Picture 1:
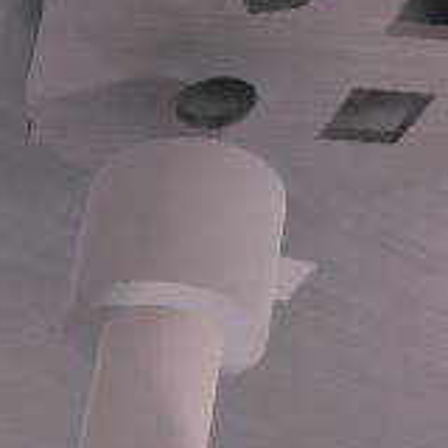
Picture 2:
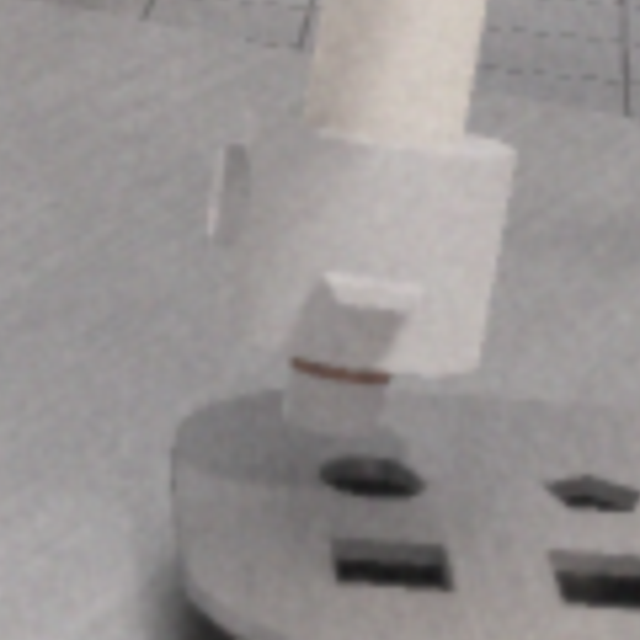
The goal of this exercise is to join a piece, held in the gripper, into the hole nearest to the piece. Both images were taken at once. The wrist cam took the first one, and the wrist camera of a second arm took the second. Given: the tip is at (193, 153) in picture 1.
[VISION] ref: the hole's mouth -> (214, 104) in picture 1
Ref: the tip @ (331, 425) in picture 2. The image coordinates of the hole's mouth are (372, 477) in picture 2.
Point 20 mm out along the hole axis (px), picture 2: (405, 220)

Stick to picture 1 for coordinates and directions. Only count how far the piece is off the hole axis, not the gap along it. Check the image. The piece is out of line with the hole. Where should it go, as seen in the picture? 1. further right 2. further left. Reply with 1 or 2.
1
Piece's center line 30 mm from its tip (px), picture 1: (148, 409)

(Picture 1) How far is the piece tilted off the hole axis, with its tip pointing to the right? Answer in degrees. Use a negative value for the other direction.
8

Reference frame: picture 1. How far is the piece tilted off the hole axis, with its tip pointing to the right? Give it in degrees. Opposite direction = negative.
8

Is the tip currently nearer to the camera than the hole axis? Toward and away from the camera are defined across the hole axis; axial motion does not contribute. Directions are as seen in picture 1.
No

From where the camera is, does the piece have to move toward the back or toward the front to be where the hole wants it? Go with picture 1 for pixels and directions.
front
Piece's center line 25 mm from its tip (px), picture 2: (389, 90)

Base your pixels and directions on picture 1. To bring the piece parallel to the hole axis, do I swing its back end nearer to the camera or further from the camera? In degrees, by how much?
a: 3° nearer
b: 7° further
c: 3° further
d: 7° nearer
b
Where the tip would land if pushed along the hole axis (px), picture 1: (193, 124)
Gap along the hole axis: 3.5 mm
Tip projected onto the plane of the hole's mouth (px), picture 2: (325, 468)
